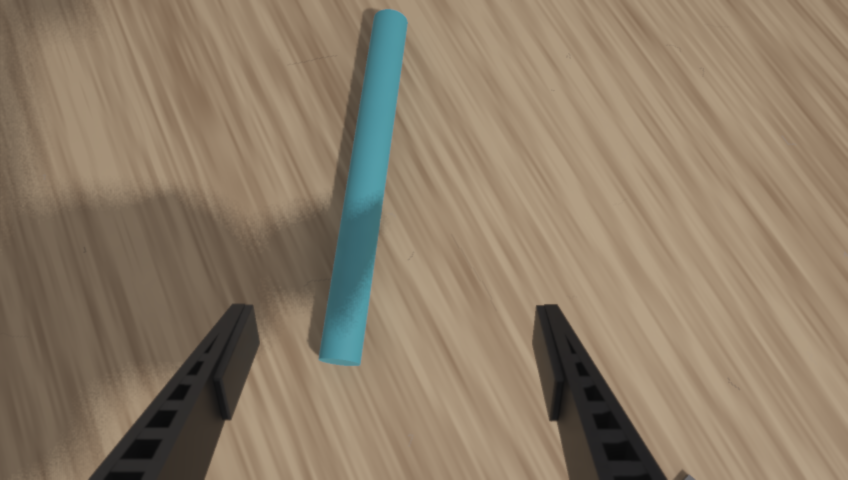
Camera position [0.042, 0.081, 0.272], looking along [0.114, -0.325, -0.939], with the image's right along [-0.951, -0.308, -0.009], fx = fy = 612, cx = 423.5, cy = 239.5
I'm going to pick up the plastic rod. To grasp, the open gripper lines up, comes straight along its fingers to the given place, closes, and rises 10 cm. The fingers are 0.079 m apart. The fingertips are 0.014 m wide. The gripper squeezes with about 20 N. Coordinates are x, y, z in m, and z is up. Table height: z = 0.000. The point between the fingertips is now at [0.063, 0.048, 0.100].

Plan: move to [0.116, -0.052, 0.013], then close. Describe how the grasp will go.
It's held firmly, and lifts cleanly.

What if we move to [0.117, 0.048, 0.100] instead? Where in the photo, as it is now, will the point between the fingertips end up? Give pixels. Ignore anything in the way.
[222, 268]

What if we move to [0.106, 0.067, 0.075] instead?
[255, 357]
